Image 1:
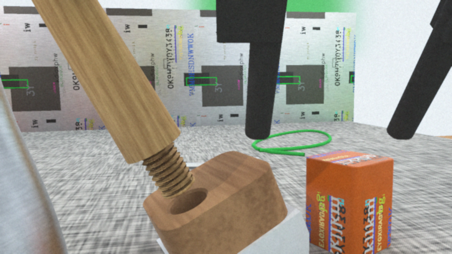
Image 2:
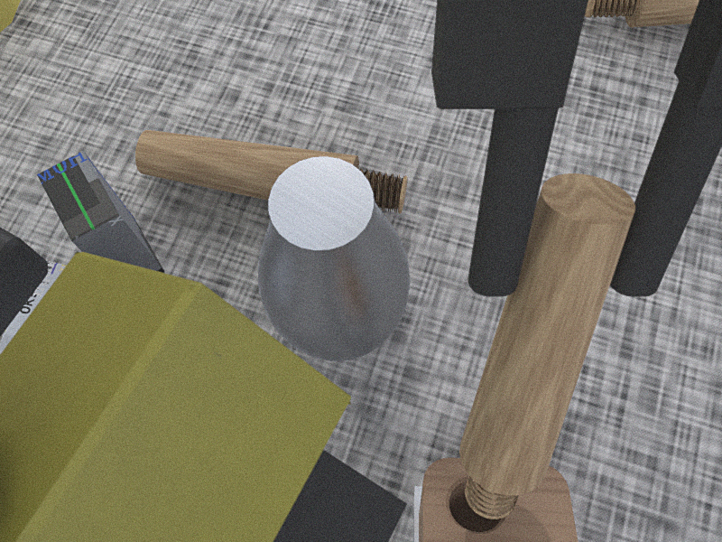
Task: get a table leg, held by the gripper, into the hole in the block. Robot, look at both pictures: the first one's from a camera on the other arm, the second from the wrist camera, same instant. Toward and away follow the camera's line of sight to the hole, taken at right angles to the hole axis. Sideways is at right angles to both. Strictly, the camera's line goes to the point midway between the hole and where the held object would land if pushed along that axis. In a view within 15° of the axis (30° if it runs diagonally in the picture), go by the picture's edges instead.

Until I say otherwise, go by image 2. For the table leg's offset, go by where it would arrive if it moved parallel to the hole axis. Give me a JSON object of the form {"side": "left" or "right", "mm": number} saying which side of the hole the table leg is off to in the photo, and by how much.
{"side": "right", "mm": 3.3}
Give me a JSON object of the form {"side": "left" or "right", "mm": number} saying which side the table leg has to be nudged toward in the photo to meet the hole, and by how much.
{"side": "left", "mm": 3.3}
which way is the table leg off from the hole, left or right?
right
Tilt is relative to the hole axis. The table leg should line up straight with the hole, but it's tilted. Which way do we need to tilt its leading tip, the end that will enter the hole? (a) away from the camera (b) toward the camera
a
